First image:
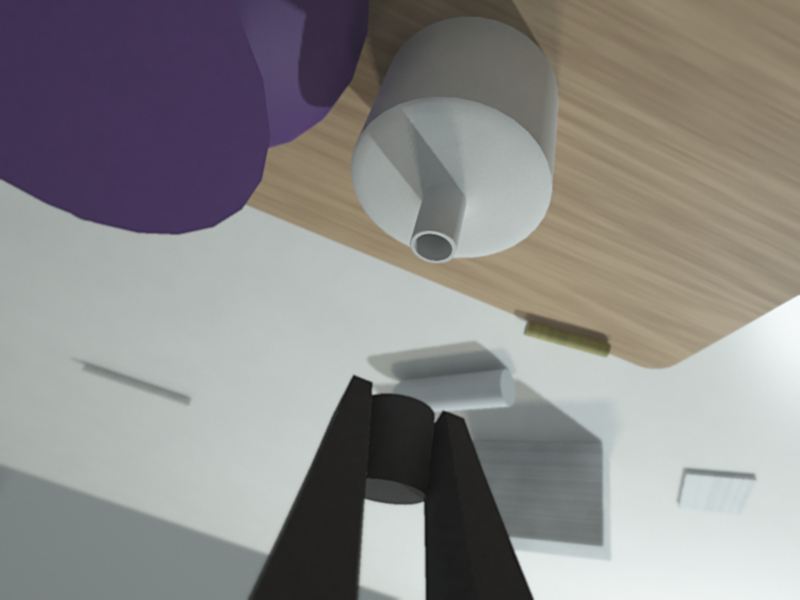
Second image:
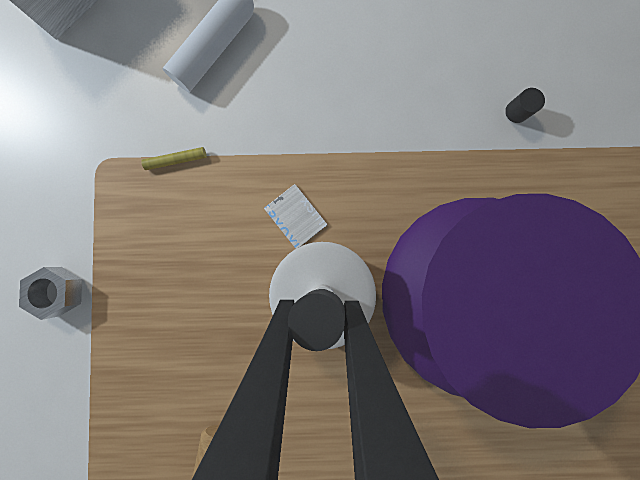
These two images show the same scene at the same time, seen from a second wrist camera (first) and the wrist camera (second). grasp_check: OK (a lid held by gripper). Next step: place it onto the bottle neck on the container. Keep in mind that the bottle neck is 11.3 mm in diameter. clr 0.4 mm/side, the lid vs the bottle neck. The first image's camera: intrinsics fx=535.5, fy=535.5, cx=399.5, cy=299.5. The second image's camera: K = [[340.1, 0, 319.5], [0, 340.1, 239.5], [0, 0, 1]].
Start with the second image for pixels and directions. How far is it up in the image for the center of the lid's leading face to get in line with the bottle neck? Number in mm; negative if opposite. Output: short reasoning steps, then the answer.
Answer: Leading end at (321, 313), bottle neck at (323, 299)
Gap along the axis ≈ 42.2 mm
Pushed straight on, it lands at (320, 298)
Its miss has a component of 1.1 px up in the image
Scale that way ≈ 2.36 px/mm
Offset = 1.1 / 2.36 = 0.5 mm
So: -0.5
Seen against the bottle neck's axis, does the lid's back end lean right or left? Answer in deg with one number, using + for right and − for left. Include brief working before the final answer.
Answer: Leading end at (321, 313)
10 mm back along its center line: (317, 318)
If it were straight, that would be at (321, 318)
The difference has a component of 3.2 px left
At about 3.65 px/mm, that's 3.2 / 3.65 = 0.9 mm
Its back end leans asin(0.9 / 10) = 5° that way, so its leading end points right
So: -5
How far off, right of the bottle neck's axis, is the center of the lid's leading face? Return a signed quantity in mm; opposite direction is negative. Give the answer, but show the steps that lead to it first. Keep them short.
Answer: Leading end at (321, 313), bottle neck at (323, 299)
Gap along the axis ≈ 42.2 mm
Pushed straight on, it lands at (320, 298)
Its miss has a component of 2.3 px left
Scale that way ≈ 2.34 px/mm
Offset = 2.3 / 2.34 = 1.0 mm
So: -1.0
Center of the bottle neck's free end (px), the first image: (433, 247)
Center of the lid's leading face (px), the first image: (397, 409)
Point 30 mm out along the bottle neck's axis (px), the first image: (406, 353)
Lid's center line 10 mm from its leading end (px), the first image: (389, 460)
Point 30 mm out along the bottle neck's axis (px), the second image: (323, 309)
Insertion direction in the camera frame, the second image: [0.00, 0.07, 1.00]
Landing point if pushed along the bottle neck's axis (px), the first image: (436, 250)
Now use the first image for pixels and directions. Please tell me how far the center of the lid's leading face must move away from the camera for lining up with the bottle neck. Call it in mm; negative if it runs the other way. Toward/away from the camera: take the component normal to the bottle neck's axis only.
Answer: -0.7
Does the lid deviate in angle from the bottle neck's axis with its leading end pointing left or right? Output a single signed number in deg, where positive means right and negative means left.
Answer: -5
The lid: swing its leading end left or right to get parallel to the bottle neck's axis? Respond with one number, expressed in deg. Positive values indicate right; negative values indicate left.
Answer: +5
